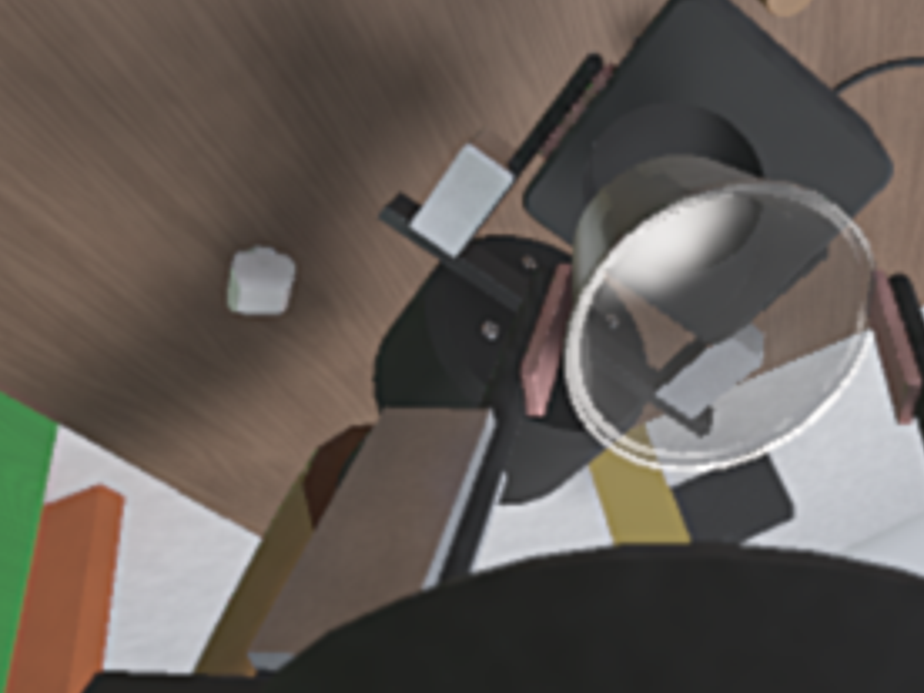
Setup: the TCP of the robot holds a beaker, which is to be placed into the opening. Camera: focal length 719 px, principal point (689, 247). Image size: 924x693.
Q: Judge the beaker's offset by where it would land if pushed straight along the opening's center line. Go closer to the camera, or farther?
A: Closer.
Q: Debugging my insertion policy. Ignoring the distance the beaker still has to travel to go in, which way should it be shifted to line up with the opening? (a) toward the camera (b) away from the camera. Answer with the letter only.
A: a
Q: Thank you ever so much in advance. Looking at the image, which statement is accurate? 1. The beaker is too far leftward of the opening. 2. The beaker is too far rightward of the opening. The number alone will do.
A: 2
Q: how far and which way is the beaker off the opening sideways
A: 1.5 mm right
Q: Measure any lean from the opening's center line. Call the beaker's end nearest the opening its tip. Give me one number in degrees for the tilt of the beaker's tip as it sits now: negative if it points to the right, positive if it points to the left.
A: +21°
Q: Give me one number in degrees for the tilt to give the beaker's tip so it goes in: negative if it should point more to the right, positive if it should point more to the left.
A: -21°
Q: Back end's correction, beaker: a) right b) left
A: b
